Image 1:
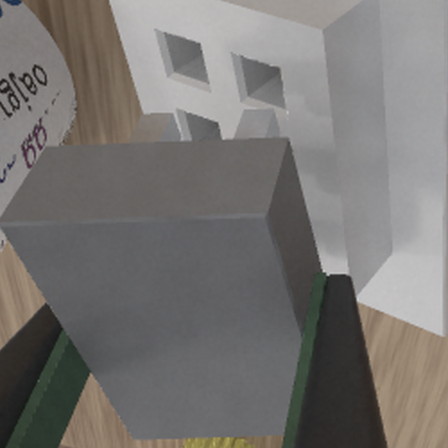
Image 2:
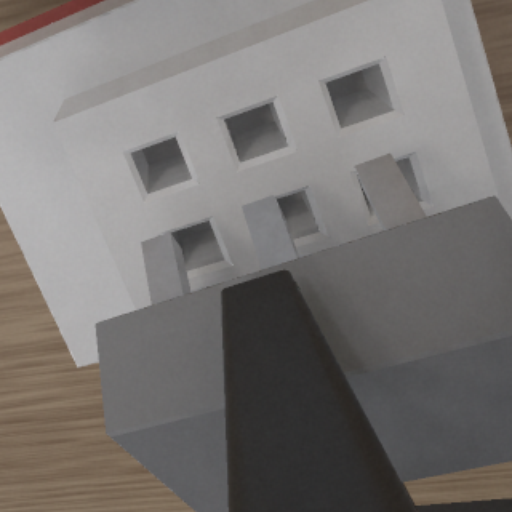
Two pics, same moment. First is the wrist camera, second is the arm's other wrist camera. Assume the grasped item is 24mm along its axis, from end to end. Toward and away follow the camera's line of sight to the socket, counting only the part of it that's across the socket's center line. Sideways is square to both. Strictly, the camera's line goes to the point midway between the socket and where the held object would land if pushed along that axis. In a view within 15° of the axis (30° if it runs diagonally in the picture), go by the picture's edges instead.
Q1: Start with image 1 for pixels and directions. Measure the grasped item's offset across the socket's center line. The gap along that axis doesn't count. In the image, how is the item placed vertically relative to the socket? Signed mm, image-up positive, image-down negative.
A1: -4.8 mm
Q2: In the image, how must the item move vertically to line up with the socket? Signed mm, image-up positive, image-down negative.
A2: +4.8 mm
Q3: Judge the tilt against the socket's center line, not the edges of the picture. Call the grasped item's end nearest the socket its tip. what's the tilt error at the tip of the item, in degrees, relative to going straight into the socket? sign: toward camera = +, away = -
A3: -18°
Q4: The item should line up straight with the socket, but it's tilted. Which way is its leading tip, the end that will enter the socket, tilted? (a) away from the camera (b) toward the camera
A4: a
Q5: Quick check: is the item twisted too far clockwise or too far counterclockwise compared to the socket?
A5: counterclockwise
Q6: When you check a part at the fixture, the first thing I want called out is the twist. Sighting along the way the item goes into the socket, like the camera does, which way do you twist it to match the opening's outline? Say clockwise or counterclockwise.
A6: clockwise
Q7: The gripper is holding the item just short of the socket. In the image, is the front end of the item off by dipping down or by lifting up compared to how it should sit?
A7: up
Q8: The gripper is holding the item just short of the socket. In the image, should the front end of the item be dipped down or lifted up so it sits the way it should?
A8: down
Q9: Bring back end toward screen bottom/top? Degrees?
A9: Toward screen top, 20°
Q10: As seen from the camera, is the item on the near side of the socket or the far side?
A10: near
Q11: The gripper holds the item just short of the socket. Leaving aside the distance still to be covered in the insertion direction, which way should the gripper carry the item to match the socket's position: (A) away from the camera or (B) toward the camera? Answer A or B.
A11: A
